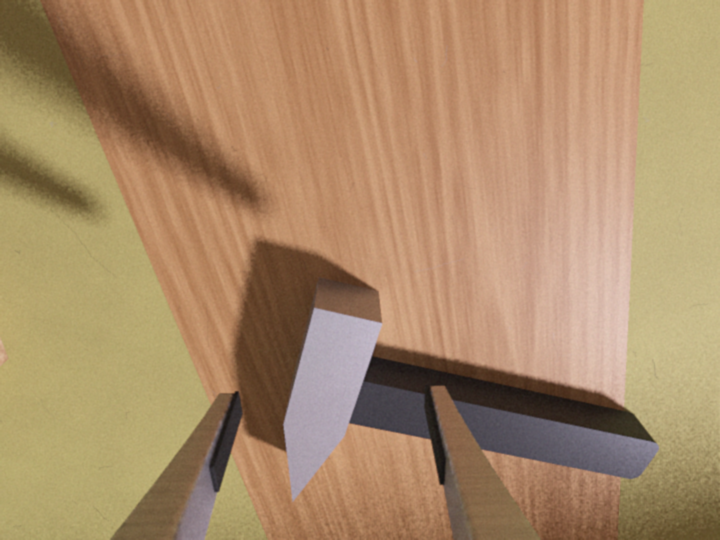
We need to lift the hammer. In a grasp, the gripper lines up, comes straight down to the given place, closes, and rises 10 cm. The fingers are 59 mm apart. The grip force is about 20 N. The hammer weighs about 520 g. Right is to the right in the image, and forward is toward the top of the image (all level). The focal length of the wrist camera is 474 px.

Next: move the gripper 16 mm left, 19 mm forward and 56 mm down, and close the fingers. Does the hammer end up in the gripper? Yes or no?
No
